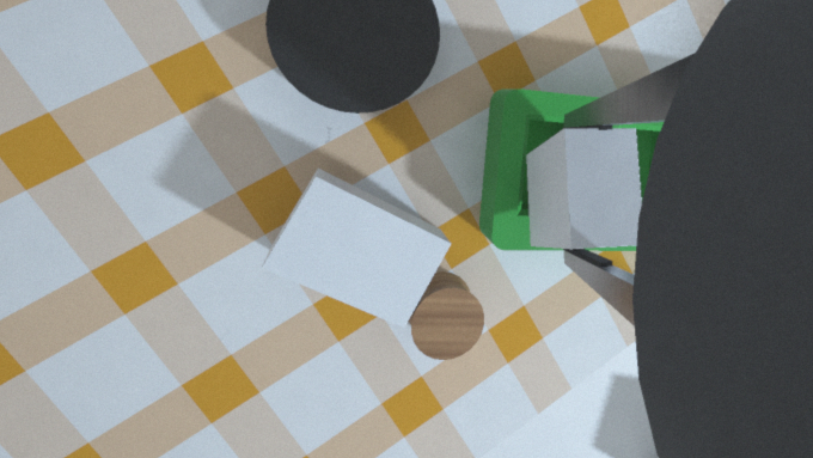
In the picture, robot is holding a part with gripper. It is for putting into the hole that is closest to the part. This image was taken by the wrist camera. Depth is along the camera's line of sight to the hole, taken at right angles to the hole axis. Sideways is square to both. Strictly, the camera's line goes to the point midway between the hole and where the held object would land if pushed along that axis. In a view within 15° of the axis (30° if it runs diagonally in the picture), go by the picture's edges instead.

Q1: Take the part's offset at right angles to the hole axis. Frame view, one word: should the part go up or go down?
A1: up

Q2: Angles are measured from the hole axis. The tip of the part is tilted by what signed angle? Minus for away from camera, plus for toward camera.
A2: -12°

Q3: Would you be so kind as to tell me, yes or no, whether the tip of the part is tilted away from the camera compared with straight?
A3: Yes

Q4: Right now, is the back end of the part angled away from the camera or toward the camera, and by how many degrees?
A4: Toward the camera, 12 degrees

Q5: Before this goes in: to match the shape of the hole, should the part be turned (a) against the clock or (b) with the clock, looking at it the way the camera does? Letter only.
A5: b

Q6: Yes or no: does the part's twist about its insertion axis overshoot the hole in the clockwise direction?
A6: No

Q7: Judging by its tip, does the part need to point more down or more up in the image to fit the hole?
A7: up
